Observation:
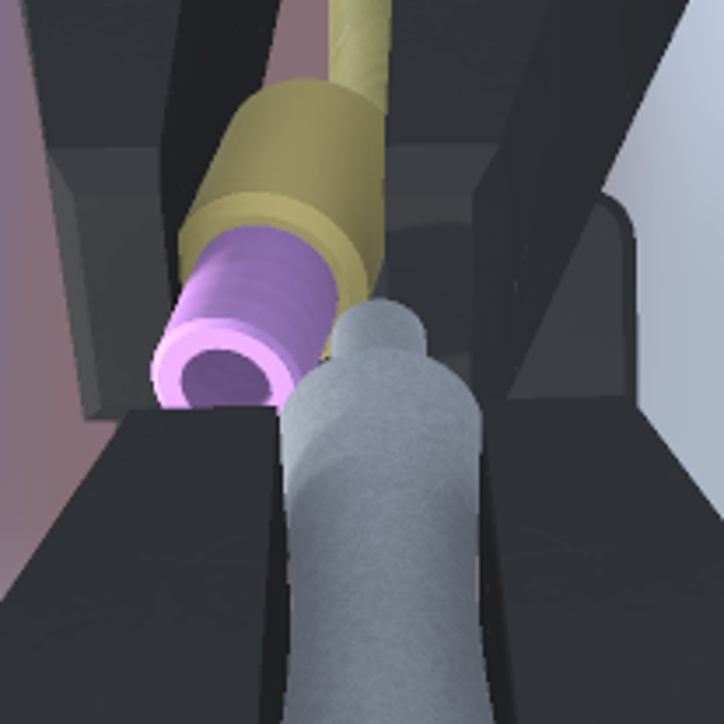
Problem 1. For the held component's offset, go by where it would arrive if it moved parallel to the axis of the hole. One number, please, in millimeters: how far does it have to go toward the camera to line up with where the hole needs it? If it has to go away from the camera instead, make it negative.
-11 mm
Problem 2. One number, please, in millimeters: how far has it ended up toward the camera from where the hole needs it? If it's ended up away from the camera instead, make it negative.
+11 mm
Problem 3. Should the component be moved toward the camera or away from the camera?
away from the camera
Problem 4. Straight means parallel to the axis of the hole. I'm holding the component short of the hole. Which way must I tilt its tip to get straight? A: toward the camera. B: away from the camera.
A
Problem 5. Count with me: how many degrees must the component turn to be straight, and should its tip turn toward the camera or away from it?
6.4 degrees, toward the camera.
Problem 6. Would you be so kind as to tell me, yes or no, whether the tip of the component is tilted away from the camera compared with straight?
Yes
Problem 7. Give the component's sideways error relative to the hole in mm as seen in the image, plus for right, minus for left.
+6 mm
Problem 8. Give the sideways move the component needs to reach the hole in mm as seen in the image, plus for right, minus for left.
-6 mm
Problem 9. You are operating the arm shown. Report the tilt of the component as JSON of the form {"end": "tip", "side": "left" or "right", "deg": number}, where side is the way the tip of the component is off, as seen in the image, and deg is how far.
{"end": "tip", "side": "left", "deg": 10.0}
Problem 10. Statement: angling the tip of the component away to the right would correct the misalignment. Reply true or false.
true
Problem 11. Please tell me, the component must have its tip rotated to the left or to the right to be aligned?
To the right.
